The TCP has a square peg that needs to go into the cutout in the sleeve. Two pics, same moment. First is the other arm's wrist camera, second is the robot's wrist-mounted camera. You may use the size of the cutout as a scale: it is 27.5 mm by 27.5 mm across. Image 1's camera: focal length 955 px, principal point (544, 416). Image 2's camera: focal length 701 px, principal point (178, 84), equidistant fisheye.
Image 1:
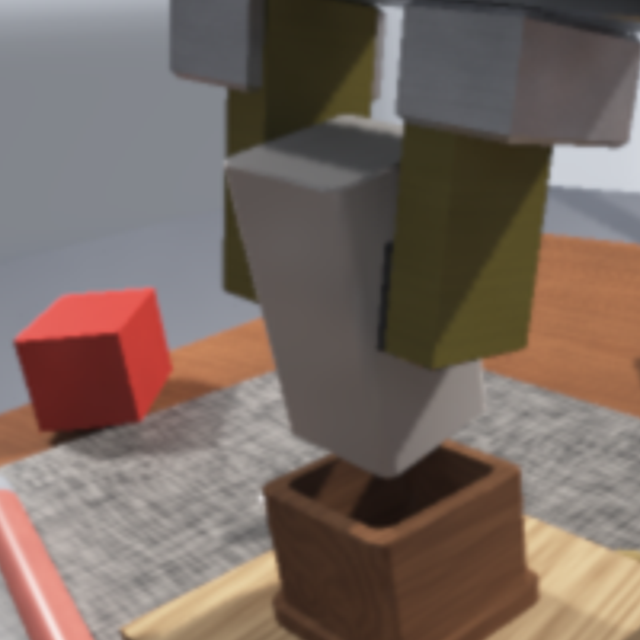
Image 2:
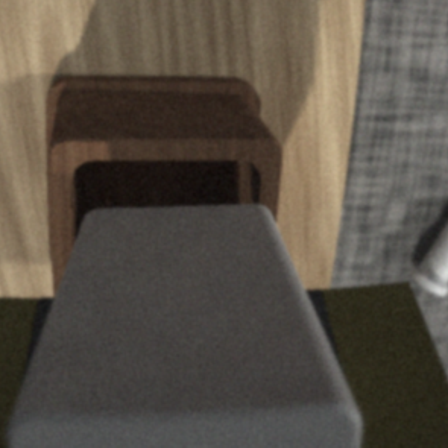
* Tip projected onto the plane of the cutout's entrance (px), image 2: (172, 258)

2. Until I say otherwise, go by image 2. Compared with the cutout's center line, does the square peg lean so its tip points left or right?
Right

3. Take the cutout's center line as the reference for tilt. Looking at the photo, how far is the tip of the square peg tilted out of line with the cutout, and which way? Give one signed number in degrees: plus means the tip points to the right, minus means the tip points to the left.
4°

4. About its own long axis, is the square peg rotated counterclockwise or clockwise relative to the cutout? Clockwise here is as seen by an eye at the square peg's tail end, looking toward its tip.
Counterclockwise

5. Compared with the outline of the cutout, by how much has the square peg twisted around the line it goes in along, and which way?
Anticlockwise, 4°.
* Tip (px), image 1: (389, 420)
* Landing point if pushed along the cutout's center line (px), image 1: (396, 469)
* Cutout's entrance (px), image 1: (391, 476)
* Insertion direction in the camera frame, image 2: [-0.11, -0.27, 0.96]

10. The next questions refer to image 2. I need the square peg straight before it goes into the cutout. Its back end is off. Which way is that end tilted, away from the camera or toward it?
Toward the camera.

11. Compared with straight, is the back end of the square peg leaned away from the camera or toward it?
Toward the camera

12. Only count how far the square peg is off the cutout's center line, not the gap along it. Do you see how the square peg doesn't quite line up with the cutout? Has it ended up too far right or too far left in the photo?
It's ended up too far right.

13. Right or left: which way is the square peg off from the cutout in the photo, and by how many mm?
Right, 0.8 mm
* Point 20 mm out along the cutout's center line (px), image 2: (180, 322)
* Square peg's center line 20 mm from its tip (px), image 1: (371, 319)
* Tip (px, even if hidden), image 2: (179, 292)

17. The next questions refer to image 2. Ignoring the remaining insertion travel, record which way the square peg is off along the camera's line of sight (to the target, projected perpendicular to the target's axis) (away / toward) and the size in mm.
Away, 2.3 mm

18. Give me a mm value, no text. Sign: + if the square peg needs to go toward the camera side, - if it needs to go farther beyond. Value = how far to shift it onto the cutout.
2.3
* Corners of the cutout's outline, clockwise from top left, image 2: (70, 160), (263, 159), (247, 318), (74, 322)
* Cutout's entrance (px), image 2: (164, 246)
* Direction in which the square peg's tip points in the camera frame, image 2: [-0.01, -0.13, 0.99]
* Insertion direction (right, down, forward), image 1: [0.05, 0.91, 0.41]
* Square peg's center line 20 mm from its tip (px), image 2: (182, 365)
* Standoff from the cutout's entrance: 0.0096 m
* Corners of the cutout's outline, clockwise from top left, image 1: (280, 484), (400, 429), (501, 468), (381, 533)
